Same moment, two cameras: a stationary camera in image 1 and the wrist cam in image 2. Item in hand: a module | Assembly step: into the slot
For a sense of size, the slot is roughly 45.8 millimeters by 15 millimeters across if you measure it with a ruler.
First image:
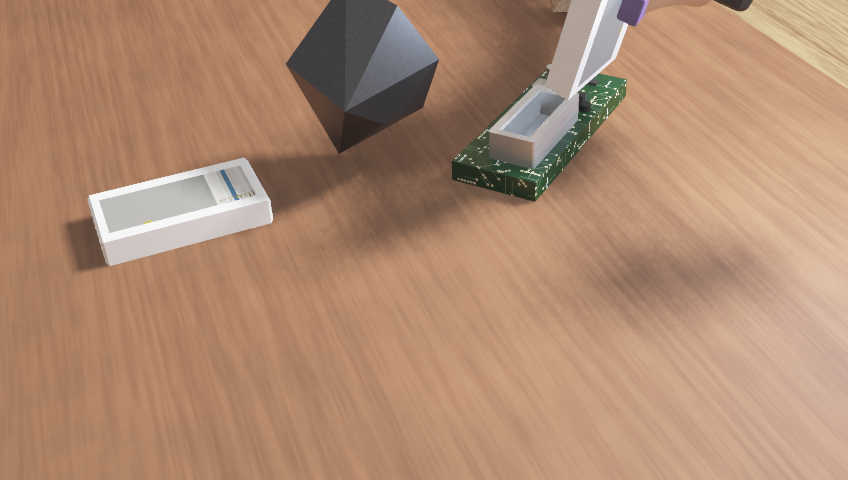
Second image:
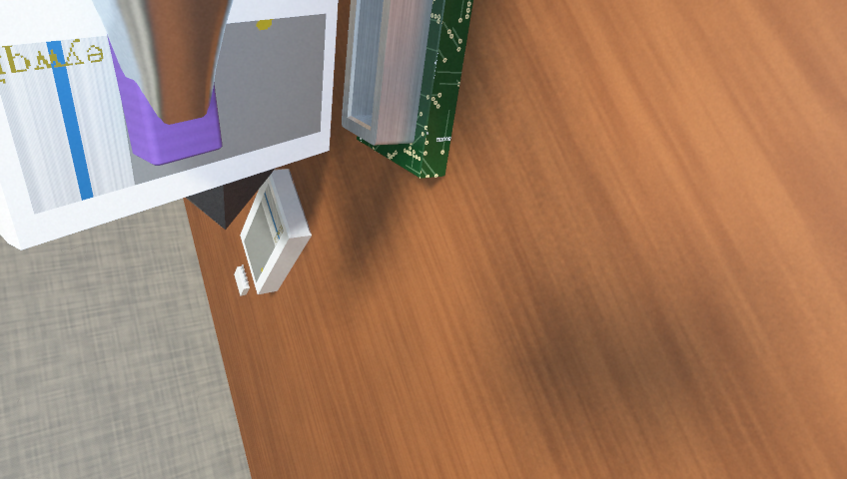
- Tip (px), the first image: (580, 74)
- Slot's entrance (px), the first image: (535, 111)
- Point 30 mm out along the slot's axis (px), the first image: (536, 57)
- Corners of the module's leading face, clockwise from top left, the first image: (548, 88), (593, 49), (611, 60), (566, 99)
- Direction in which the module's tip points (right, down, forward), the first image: [-0.15, 0.64, 0.76]
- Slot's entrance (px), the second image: (364, 51)
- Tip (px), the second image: (320, 65)
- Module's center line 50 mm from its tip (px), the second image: (137, 99)
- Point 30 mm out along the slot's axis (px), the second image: (275, 46)
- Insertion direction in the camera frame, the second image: [0.83, -0.13, 0.54]
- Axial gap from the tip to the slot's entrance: 26.6 mm
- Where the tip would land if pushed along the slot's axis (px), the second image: (403, 68)
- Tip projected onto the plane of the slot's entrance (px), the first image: (578, 122)
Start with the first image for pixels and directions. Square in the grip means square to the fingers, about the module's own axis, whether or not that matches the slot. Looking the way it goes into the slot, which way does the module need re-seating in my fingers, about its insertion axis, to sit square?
Counterclockwise
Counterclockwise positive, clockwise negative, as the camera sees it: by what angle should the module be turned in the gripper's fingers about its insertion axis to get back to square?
7°
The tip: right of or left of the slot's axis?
Right
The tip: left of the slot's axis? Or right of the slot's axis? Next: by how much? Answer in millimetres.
Right, 21.5 mm
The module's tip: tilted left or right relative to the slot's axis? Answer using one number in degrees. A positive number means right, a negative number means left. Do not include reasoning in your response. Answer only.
-13
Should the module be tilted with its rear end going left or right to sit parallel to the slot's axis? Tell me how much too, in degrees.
Left, 13 degrees
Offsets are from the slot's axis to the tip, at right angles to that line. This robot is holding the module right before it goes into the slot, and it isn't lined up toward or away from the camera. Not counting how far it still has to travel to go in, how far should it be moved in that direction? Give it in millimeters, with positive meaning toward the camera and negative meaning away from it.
-10.3 mm
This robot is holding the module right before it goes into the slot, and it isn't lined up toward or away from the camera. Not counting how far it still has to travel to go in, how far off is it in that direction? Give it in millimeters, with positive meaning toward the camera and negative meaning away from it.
+10.3 mm
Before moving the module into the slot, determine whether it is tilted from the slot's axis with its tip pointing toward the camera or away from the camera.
Away
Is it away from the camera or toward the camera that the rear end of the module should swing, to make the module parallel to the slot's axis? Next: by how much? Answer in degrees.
Away, 13 degrees
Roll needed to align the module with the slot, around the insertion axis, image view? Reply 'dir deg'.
ccw 7
